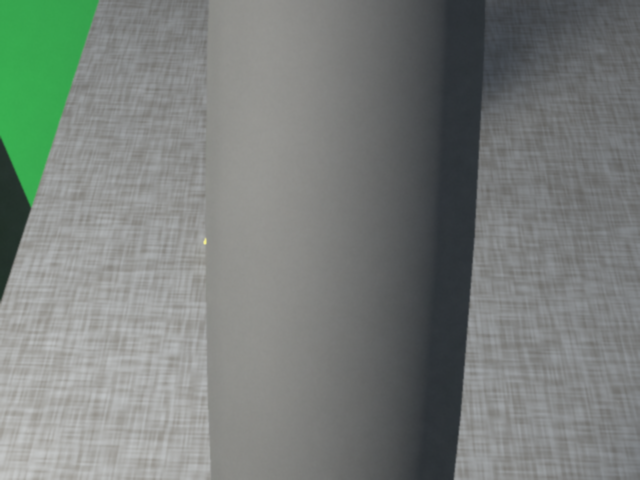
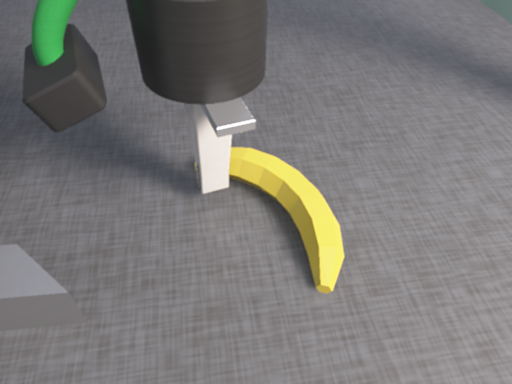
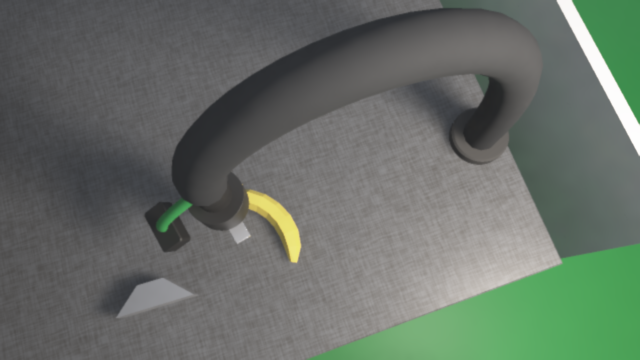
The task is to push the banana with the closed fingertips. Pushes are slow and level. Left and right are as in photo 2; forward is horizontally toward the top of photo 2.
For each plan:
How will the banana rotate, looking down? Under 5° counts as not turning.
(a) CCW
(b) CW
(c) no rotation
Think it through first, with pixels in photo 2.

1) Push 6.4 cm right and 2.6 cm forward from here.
Center of mass: (281, 194)
Path: (213, 185) to (294, 163)
Looking along the push, its line passes 2.5 cm left of the center of mass.
Pushing on the left turns it clockwise.
Answer: b
